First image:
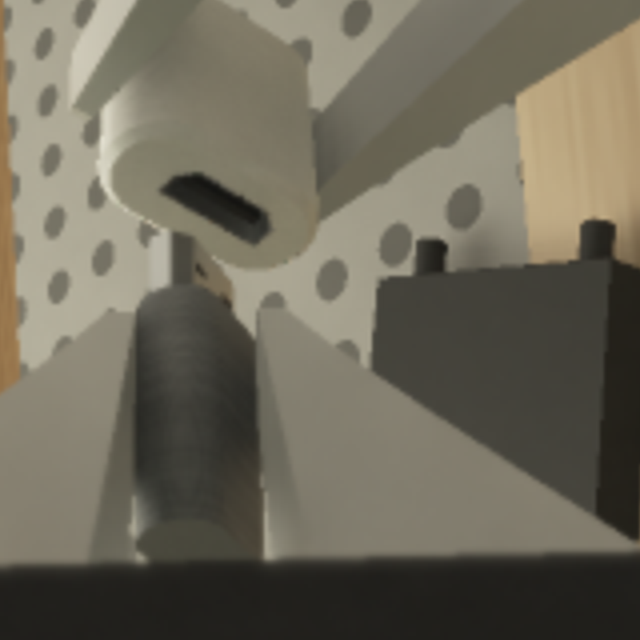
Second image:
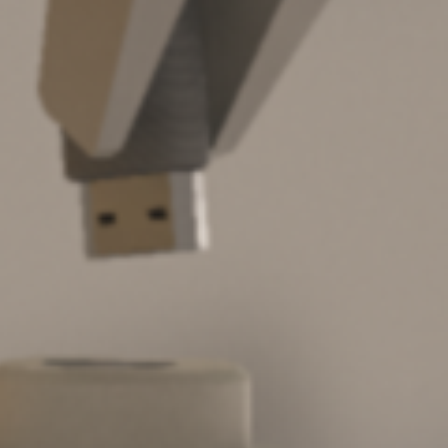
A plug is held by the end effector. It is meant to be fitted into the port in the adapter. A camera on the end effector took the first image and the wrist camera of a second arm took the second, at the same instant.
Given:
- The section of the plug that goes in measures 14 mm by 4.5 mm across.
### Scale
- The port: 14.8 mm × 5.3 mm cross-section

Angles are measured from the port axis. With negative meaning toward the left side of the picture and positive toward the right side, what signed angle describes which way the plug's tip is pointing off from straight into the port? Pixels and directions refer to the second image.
+5°

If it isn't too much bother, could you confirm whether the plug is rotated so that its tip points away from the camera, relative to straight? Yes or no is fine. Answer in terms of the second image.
No

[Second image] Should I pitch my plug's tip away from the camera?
Yes.

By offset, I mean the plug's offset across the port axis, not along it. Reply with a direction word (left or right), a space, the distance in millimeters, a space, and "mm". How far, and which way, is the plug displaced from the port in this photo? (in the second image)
right 3.7 mm
